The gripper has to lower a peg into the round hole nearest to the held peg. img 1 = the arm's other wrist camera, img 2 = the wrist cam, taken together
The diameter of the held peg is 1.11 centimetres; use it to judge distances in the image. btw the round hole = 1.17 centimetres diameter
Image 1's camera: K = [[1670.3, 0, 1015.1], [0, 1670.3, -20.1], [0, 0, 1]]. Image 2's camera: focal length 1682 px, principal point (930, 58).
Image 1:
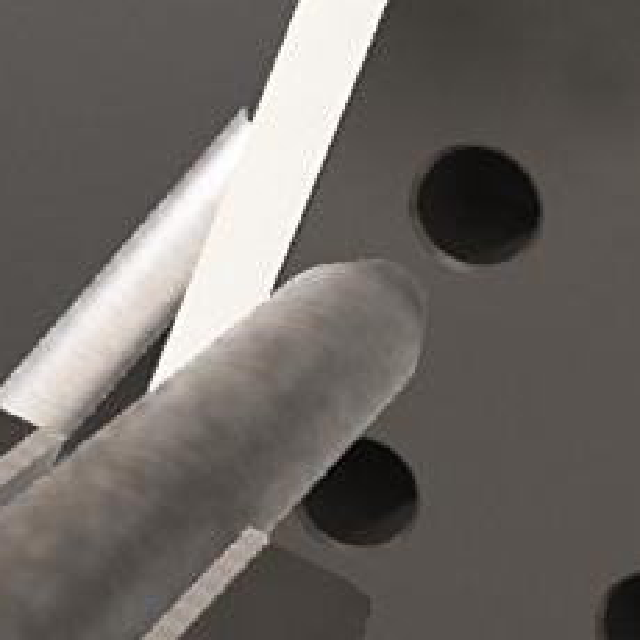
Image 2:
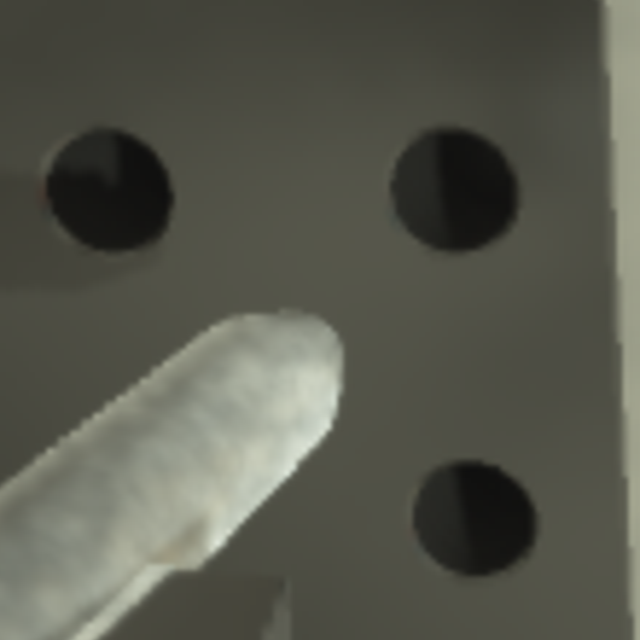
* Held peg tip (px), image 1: (381, 302)
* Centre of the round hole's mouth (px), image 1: (476, 209)
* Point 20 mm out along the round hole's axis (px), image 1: (390, 288)
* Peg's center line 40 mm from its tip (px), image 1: (69, 590)
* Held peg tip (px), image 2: (298, 356)
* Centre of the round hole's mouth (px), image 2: (451, 193)
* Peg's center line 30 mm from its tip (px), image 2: (87, 543)
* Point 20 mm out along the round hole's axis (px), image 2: (373, 257)
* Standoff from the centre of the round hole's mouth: 30.6 mm
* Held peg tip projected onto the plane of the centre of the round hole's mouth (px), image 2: (430, 240)
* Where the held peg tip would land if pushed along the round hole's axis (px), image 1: (514, 178)

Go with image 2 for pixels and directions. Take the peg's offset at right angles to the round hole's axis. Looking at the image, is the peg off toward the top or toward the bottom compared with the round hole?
It's off toward the bottom of the image.

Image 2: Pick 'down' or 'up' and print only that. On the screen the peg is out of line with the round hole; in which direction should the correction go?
up

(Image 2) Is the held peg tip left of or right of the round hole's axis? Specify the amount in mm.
Left, 2.1 mm

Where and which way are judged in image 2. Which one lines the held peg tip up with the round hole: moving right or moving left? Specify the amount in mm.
Right, 2.1 mm
